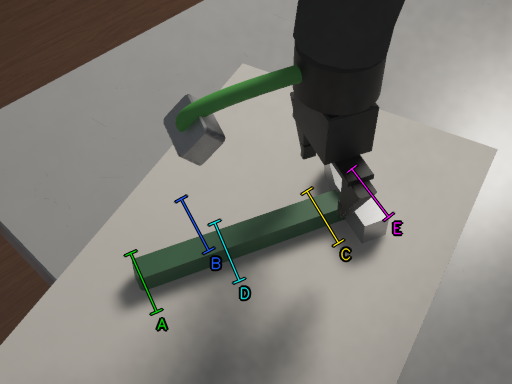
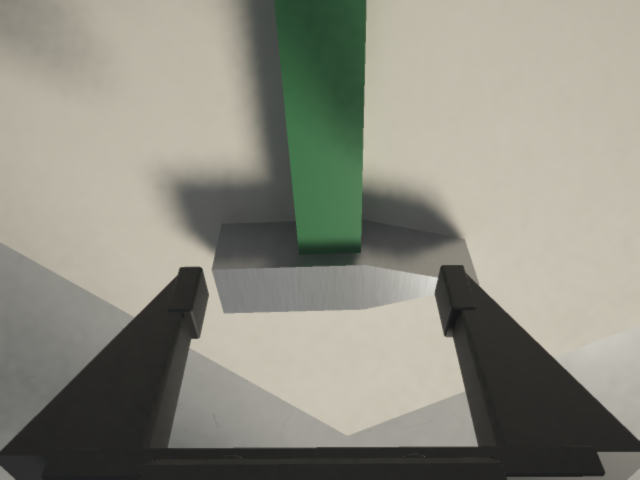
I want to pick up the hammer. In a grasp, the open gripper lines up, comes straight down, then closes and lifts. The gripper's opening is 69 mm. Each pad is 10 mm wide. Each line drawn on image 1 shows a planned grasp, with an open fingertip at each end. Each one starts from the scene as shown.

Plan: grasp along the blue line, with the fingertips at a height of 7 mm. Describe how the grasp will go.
A finger hits the hammer on the way in.

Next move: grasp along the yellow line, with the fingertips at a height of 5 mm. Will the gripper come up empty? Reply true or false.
false
